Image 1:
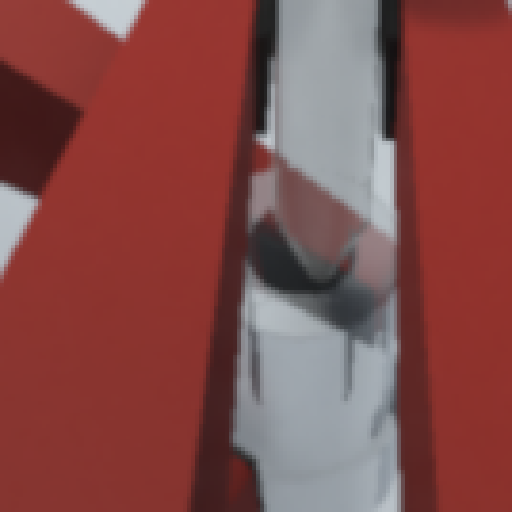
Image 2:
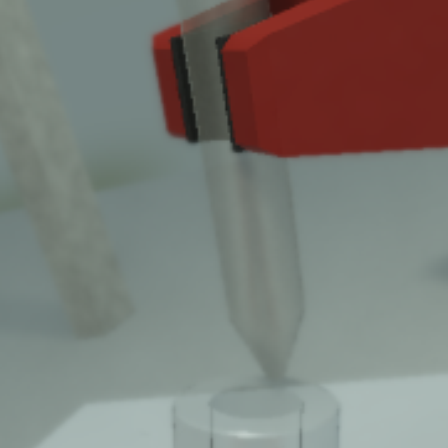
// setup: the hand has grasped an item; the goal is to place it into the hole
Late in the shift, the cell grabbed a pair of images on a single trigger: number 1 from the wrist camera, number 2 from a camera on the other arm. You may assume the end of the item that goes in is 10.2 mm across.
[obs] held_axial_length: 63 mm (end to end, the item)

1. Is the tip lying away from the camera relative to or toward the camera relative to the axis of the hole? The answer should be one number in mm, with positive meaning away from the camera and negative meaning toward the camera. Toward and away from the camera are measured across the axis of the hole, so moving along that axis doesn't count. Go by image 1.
-5
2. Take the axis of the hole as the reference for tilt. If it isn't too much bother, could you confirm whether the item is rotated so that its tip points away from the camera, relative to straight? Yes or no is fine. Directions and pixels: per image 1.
No
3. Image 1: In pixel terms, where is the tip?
[320, 271]
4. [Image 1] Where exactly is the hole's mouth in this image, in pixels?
[301, 247]
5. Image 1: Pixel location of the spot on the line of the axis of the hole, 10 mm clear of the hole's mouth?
[301, 193]
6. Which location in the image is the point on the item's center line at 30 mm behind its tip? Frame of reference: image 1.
[327, 54]
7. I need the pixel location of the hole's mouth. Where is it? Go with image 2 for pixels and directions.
[256, 401]
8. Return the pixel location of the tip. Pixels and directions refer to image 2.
[276, 376]
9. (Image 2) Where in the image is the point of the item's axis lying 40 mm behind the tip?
[230, 58]
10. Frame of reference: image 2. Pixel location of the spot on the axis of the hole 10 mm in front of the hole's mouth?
[256, 328]
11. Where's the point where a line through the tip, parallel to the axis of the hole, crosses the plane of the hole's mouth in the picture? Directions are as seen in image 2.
[275, 391]
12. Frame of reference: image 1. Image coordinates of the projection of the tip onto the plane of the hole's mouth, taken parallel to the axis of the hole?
[320, 282]
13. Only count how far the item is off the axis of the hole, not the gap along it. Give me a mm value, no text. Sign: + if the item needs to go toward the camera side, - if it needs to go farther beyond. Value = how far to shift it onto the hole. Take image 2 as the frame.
4
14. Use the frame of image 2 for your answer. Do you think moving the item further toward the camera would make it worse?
No
